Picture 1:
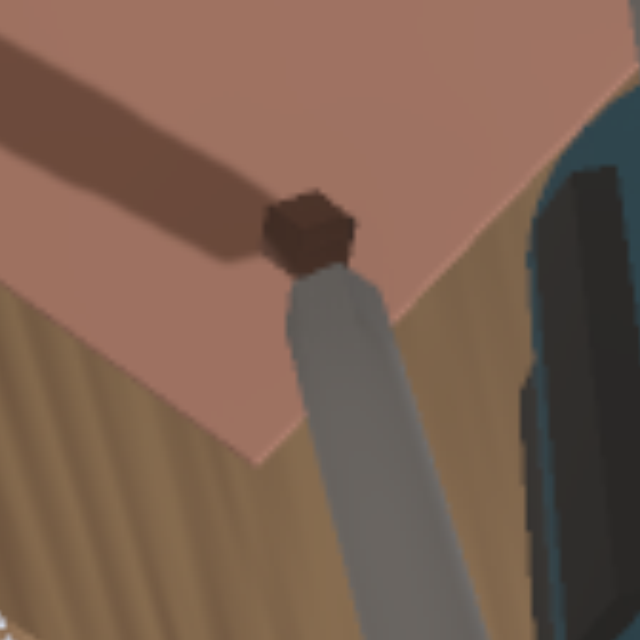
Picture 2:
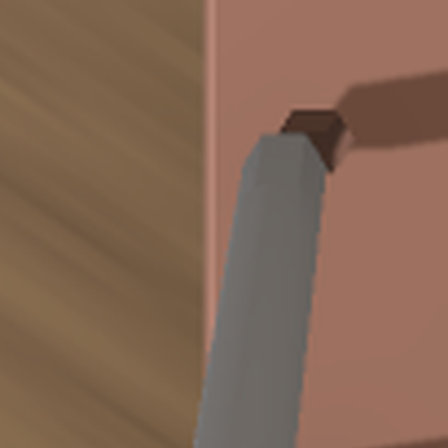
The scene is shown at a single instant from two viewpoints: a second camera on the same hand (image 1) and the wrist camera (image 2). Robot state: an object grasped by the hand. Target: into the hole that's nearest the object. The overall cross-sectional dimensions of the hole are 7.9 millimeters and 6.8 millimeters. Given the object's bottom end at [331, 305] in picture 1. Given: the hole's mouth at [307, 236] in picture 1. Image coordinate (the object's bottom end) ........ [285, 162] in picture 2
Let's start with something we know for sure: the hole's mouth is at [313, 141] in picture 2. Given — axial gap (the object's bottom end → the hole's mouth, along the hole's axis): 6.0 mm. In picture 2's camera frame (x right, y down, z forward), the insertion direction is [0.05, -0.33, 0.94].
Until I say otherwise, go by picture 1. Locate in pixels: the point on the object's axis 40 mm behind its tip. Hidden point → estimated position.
[417, 612]

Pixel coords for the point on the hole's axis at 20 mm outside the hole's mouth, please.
[300, 365]

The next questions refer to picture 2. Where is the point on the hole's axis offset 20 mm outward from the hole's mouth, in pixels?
[331, 243]

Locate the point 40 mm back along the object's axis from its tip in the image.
[247, 431]

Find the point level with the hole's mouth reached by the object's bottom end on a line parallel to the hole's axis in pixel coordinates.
[281, 134]

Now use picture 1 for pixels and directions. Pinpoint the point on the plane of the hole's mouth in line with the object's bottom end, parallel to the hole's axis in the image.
[332, 268]

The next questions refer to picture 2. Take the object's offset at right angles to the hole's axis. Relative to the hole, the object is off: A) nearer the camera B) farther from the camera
A

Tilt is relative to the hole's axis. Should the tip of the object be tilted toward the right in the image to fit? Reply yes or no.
no

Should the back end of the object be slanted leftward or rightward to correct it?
It should be slanted rightward.

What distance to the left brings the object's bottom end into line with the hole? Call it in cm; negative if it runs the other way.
-0.3

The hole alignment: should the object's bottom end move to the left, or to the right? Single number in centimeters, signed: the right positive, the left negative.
0.3

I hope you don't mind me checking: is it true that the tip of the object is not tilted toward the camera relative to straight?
No

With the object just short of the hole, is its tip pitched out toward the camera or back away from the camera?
Out toward the camera

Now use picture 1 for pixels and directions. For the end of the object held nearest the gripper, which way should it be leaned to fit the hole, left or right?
left
